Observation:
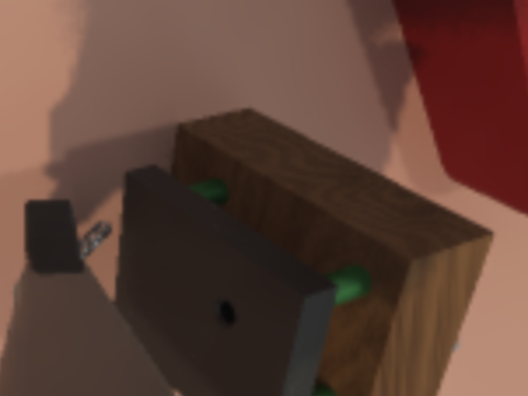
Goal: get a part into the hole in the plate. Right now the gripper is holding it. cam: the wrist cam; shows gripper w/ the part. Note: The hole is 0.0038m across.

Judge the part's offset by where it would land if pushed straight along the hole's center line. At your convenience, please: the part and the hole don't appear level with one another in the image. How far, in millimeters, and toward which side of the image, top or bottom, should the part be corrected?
Toward the bottom, 19.2 mm
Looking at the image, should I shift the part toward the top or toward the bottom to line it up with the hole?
Shift it toward the bottom of the image.
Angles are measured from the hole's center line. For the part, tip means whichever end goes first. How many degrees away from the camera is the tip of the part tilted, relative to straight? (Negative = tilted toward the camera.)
30°
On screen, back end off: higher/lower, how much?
Lower, 18°
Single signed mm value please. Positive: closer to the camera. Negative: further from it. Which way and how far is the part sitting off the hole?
-14.9
